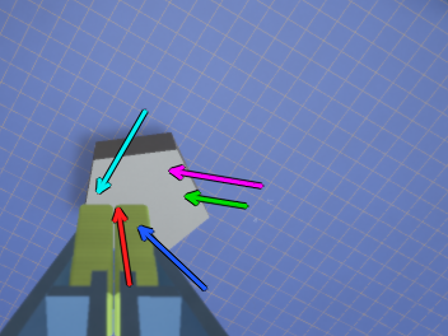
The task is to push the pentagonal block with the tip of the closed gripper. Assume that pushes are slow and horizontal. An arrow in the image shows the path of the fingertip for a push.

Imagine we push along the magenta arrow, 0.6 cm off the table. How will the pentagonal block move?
It slides, and turns counterclockwise by about 15° (seen from above).

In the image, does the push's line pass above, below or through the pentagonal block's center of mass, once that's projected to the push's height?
Above it

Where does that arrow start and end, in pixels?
From [261, 185] to [171, 170]
